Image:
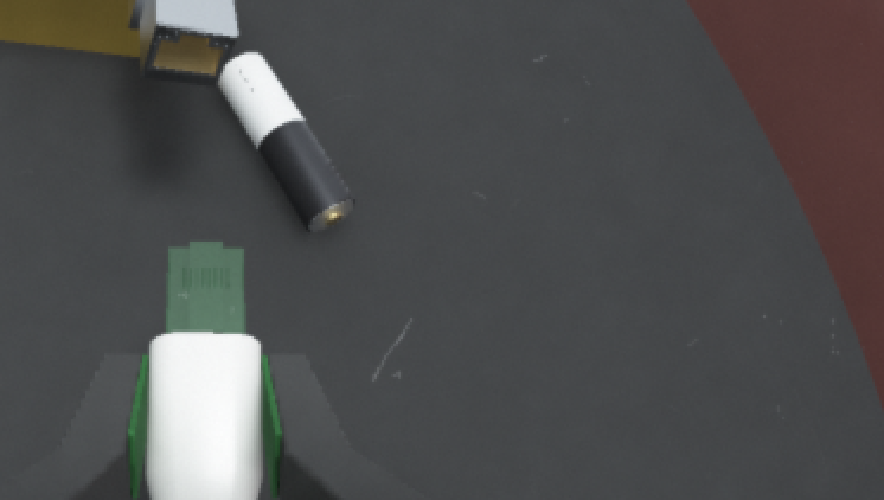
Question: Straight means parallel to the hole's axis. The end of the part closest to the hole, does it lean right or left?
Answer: It leans right.

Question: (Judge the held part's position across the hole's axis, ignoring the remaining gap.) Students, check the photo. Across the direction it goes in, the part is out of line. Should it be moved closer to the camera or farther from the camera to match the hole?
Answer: Closer

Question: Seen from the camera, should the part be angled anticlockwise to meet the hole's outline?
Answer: No

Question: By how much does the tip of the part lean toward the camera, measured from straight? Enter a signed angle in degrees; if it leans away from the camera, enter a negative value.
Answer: 3.8°
